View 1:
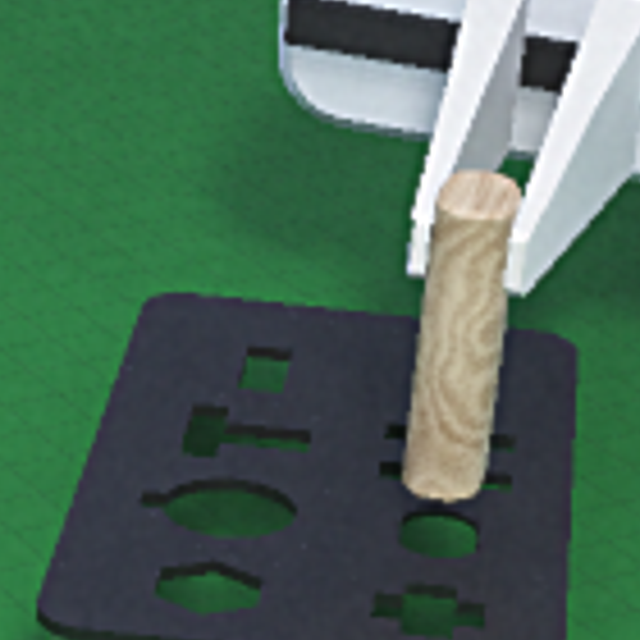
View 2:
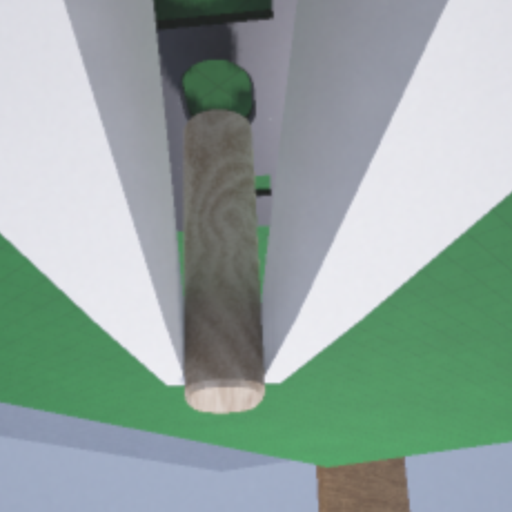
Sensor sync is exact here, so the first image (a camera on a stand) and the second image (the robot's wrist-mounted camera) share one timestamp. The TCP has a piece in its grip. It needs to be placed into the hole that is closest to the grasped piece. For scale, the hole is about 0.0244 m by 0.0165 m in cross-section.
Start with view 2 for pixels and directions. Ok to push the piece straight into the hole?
No. Turn the piece 7 degrees counterclockwise, as seen from its rear end. Then push it straight in.
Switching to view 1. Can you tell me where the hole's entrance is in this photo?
[438, 529]
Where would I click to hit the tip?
[443, 478]
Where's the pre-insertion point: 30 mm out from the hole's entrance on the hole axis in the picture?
[451, 400]
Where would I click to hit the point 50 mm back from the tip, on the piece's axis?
[471, 259]
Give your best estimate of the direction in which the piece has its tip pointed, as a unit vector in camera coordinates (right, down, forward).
[-0.13, 0.84, 0.53]
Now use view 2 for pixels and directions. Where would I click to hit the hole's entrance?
[218, 100]
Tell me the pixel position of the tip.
[217, 140]
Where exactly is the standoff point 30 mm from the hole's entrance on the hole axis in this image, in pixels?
[217, 202]
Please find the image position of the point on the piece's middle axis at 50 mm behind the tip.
[222, 333]
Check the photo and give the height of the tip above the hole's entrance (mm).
12.1 mm
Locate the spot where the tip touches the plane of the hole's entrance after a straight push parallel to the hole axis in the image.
[218, 100]
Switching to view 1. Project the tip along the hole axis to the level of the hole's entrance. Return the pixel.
[438, 529]
